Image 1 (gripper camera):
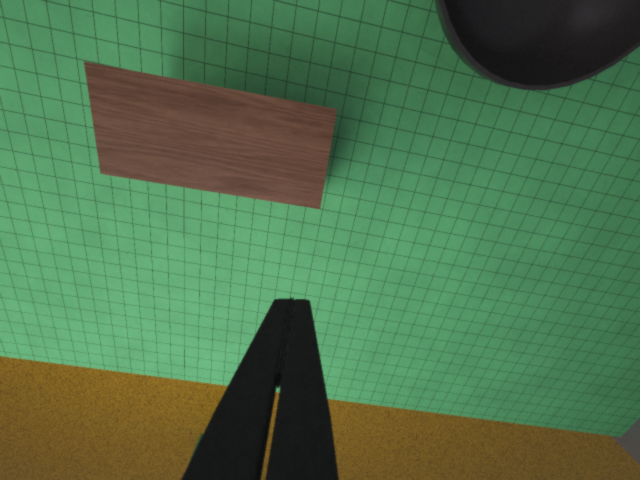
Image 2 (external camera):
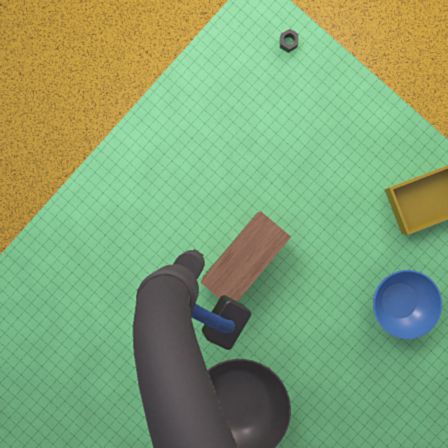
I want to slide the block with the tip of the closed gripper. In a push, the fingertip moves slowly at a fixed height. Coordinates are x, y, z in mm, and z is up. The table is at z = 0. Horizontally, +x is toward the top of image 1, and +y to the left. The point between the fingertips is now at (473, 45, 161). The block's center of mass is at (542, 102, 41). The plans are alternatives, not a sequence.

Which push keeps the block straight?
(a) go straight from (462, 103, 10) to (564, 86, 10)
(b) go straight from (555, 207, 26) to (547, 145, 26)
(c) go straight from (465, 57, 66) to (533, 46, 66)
(b)

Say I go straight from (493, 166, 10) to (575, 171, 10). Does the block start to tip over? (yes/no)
no

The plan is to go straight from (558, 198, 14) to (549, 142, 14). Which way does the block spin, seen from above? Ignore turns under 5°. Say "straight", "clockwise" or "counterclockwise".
straight

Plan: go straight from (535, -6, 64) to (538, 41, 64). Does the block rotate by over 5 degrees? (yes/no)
no
